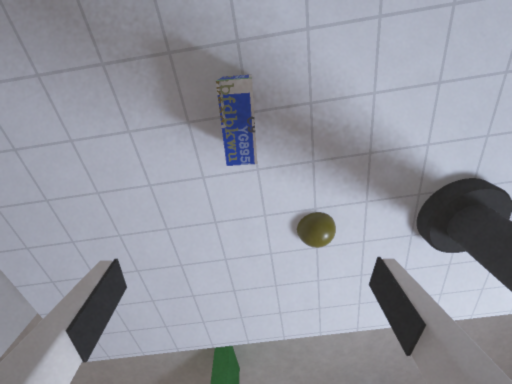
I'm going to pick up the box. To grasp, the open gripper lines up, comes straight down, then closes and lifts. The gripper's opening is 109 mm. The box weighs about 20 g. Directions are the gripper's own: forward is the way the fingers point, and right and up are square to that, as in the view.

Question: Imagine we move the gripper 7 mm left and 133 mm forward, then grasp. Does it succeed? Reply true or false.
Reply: false
